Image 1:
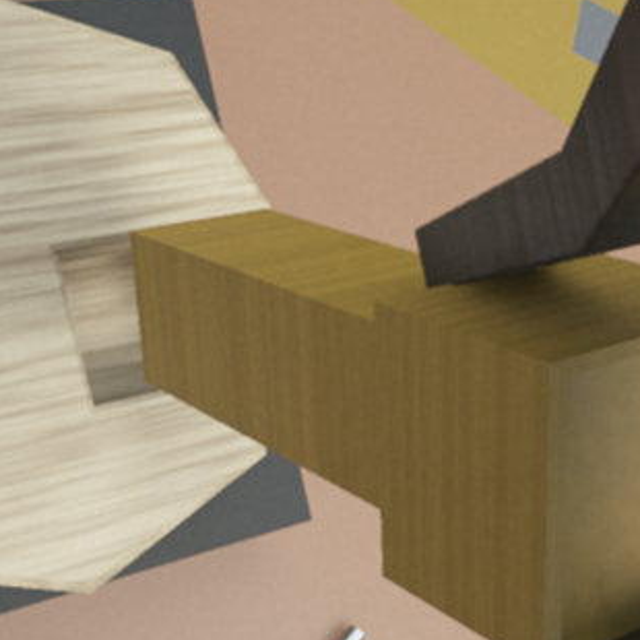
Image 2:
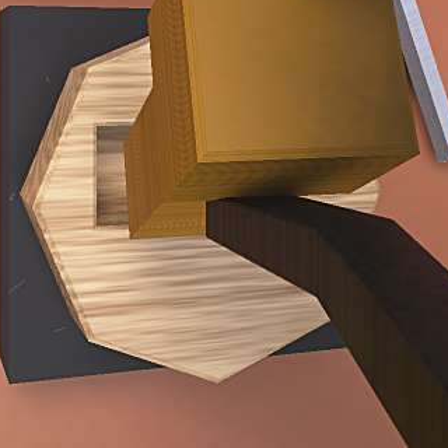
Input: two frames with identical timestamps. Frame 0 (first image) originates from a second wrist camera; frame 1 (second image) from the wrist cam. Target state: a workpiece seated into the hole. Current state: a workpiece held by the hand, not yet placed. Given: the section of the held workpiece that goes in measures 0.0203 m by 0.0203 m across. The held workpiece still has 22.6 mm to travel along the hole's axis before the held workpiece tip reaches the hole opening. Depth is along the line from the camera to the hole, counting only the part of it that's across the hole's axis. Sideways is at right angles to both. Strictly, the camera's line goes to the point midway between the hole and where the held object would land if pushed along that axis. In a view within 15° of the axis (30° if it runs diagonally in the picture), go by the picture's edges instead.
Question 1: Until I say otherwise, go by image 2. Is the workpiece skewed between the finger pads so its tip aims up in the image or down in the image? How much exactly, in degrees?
Down, 20°
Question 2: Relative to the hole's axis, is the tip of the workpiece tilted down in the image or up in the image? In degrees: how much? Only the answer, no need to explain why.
Down, 16°
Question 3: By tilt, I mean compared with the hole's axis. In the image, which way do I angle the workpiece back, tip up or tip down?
Tip up
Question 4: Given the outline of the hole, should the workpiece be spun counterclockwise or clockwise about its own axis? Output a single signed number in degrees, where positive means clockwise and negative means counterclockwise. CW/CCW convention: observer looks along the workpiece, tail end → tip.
0
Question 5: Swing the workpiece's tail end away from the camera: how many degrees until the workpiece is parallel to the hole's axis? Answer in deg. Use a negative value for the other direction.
13
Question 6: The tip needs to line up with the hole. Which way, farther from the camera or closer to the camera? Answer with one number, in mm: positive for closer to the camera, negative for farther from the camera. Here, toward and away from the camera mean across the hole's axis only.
0
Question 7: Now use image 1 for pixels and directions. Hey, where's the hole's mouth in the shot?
(151, 313)
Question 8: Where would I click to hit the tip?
(205, 293)
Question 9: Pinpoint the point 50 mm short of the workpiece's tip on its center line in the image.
(439, 389)
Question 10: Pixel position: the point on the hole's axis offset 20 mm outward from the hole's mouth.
(200, 297)
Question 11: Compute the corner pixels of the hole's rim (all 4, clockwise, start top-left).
(57, 249), (205, 225), (239, 373), (95, 406)
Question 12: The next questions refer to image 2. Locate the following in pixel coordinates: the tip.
(174, 188)
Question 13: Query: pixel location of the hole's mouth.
(146, 174)
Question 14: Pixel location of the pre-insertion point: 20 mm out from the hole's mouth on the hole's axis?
(170, 185)
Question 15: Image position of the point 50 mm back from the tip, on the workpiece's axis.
(234, 120)
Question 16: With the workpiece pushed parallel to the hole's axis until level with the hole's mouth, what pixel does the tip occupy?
(146, 176)
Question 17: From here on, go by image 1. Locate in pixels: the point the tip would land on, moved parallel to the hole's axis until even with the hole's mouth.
(150, 311)
